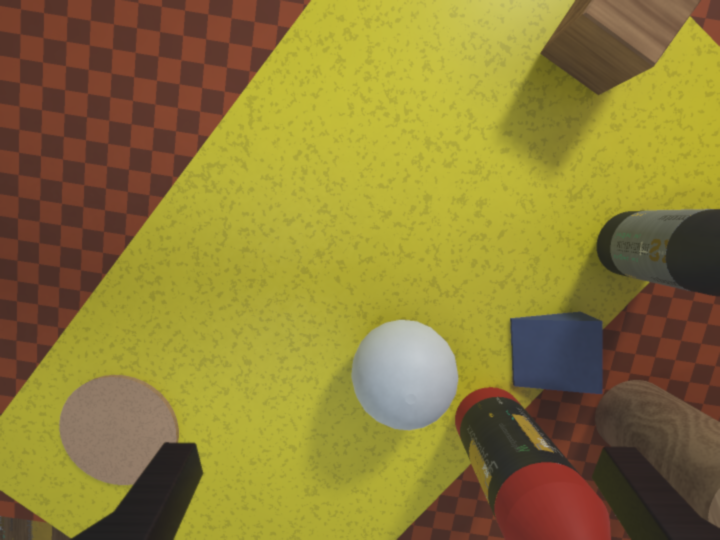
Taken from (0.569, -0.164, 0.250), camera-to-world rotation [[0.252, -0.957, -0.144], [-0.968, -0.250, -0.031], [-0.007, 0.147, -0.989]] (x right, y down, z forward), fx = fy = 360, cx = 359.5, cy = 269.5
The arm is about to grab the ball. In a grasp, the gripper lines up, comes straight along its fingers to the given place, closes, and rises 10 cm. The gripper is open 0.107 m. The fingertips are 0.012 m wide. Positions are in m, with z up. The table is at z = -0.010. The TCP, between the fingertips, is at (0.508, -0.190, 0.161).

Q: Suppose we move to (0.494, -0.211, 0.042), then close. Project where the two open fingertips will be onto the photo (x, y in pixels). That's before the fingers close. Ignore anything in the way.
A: (318, 356) and (495, 357)

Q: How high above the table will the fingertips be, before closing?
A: 0.052 m

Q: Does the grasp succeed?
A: No
